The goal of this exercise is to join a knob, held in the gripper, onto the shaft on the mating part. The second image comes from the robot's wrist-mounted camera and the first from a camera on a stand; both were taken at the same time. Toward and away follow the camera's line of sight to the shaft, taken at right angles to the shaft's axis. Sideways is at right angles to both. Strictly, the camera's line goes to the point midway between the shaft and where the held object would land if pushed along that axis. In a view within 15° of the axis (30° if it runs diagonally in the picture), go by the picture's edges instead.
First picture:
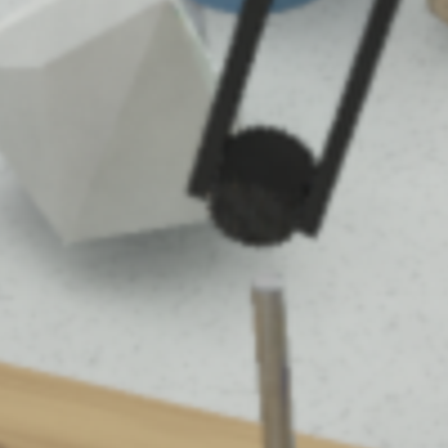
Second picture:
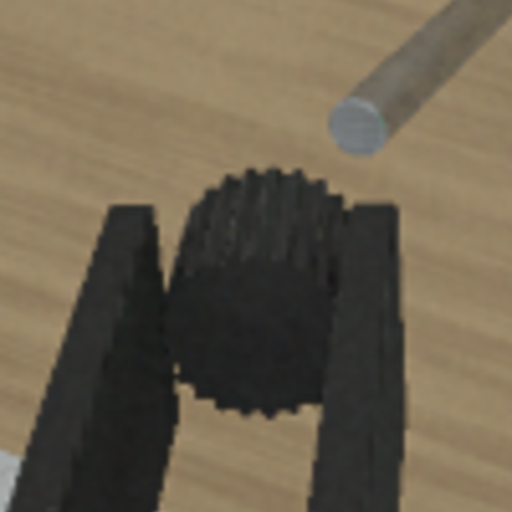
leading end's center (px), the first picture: (252, 214)
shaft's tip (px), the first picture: (267, 280)
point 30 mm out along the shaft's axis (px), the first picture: (257, 151)
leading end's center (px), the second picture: (274, 246)
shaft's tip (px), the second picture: (355, 129)
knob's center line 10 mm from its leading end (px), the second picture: (262, 305)
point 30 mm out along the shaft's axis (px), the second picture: (226, 255)
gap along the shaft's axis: 19 mm
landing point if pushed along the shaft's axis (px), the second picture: (351, 169)
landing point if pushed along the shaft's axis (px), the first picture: (258, 294)
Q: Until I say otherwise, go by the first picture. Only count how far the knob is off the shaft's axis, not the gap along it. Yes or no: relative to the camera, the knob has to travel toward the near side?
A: No
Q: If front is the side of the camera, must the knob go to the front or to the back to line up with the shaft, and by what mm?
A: To the back, 4 mm.
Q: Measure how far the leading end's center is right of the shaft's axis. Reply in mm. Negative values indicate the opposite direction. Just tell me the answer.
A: -2
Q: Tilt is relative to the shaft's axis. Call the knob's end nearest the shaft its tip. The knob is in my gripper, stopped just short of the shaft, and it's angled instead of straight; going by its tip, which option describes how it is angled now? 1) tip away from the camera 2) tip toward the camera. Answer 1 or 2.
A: 1
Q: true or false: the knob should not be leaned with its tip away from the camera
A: true
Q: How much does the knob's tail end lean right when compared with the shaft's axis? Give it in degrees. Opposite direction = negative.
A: +16
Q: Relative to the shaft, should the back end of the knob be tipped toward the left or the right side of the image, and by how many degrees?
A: Toward the left side, 16 degrees
